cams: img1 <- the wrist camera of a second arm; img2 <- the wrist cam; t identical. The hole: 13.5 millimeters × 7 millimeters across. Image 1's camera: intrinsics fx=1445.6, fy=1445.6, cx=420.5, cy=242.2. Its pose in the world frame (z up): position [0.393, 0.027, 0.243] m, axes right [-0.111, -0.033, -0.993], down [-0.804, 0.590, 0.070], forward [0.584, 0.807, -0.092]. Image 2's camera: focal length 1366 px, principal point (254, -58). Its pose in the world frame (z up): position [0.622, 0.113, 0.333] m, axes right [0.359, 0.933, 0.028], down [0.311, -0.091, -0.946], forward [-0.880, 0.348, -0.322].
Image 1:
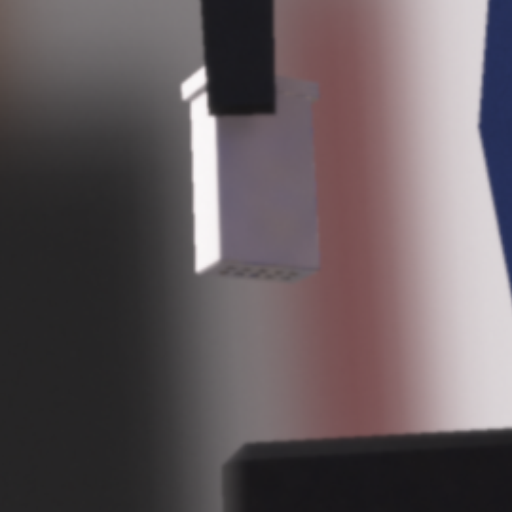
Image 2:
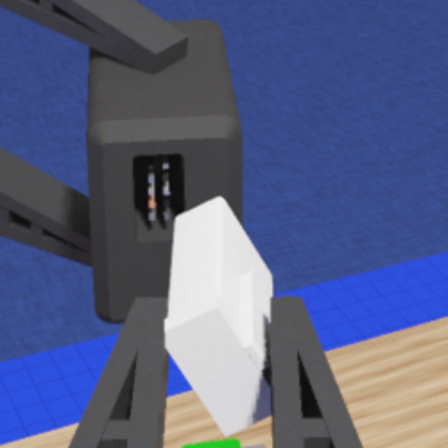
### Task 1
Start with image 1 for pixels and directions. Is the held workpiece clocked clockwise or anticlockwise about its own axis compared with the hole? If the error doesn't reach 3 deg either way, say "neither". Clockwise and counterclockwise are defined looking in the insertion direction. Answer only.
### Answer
Anticlockwise
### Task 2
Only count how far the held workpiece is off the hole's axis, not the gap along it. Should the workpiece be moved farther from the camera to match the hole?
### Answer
No
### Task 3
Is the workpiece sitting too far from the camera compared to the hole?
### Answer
Yes
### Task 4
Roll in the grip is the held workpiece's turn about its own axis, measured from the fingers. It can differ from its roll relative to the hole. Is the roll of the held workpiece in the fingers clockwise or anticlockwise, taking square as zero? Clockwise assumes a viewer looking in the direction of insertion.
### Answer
Anticlockwise
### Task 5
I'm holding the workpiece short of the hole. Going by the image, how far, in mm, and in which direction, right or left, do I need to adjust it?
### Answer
7 mm, right
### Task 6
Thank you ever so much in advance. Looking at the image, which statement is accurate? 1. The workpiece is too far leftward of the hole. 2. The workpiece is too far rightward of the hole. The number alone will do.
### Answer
1
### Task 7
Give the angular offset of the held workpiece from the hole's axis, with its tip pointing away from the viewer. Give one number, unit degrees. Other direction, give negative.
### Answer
+5
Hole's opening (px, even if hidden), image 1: (328, 454)
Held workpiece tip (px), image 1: (258, 273)
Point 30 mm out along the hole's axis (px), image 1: (313, 191)
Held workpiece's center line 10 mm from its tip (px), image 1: (255, 190)
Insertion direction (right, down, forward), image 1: [0.08, 0.93, -0.35]
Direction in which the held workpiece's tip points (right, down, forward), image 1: [0.07, 0.96, -0.27]
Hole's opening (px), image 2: (159, 198)
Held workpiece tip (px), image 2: (223, 247)
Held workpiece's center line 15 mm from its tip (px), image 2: (222, 324)
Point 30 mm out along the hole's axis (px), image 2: (168, 332)
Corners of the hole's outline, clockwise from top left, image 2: (132, 155), (184, 153), (185, 239), (135, 242)
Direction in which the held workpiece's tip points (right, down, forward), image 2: [-0.01, -0.34, 0.94]
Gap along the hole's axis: 23 mm
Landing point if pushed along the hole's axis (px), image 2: (210, 153)
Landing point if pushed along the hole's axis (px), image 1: (267, 472)
